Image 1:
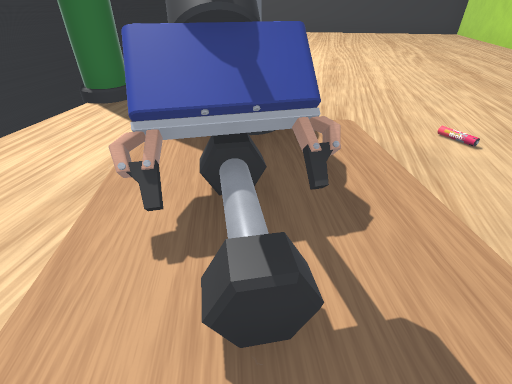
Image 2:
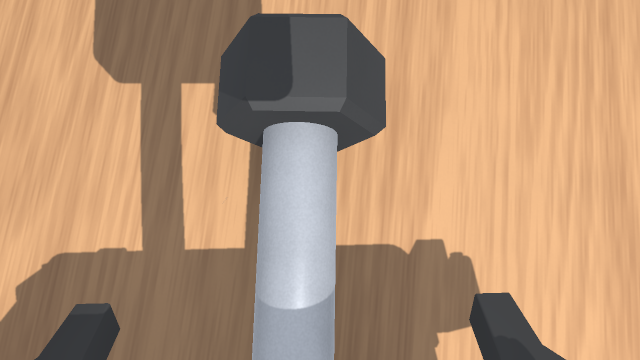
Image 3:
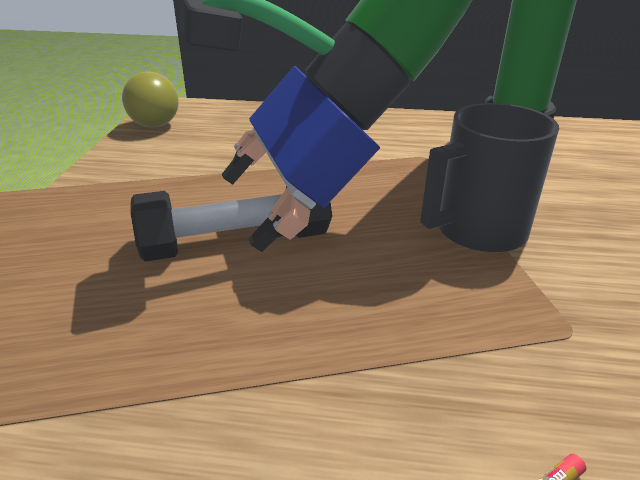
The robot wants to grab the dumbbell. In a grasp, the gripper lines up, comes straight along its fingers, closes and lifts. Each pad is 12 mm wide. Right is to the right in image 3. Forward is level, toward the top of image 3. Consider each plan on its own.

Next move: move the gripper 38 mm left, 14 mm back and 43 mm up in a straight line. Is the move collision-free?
Yes.

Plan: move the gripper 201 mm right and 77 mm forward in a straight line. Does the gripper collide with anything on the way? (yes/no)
yes

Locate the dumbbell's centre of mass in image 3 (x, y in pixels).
(233, 215)

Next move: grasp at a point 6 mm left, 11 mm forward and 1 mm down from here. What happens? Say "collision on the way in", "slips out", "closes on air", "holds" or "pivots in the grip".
holds

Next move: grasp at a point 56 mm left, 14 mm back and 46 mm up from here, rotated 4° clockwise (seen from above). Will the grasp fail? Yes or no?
Yes

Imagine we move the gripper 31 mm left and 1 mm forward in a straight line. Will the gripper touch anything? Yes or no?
No
